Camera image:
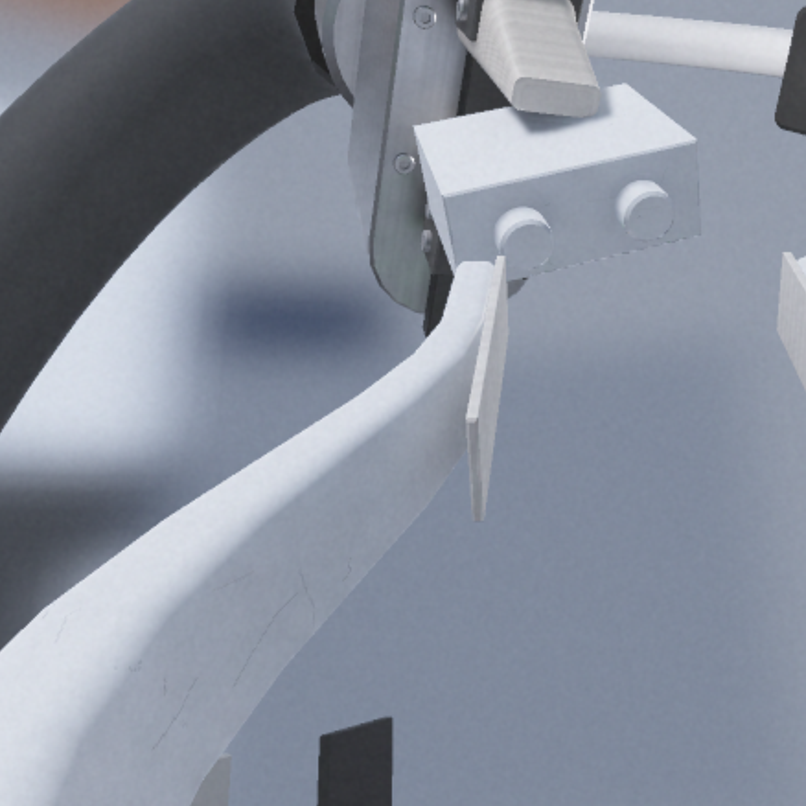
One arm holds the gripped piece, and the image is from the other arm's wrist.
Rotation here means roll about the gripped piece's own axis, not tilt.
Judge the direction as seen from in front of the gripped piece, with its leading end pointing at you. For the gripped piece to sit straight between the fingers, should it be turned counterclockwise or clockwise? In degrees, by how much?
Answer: clockwise, 19°

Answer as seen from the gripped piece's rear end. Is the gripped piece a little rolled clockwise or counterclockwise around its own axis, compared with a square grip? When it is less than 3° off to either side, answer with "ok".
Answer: clockwise

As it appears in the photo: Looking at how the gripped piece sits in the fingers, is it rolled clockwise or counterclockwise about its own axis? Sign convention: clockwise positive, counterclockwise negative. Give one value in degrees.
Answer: -19

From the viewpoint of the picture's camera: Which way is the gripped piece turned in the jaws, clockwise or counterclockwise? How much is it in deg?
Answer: counterclockwise, 19°
